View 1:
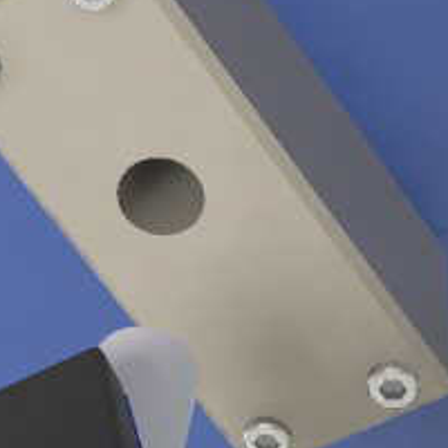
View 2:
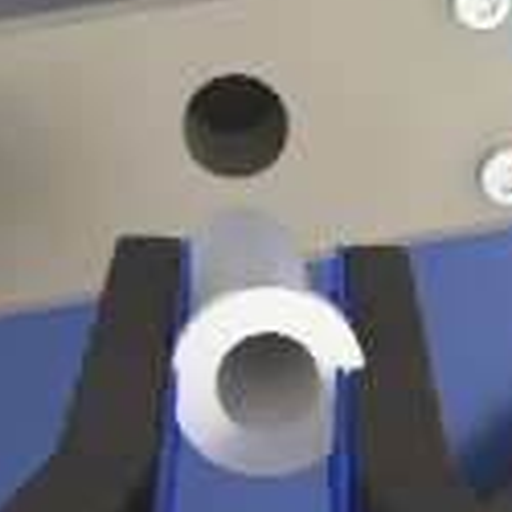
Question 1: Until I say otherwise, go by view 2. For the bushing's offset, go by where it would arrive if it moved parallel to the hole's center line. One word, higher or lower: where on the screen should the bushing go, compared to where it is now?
higher

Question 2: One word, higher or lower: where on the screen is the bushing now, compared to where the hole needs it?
lower

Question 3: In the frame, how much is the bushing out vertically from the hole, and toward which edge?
4 mm, toward the bottom edge

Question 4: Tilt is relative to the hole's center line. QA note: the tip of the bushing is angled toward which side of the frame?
Left

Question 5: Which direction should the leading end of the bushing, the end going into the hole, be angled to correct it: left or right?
right

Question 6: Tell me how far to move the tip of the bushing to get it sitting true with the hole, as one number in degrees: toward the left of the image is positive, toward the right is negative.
-2°
